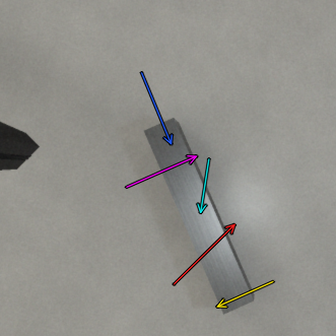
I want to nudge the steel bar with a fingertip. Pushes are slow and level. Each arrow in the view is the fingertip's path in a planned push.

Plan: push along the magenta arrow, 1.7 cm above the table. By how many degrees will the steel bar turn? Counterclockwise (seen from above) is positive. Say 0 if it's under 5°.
-24
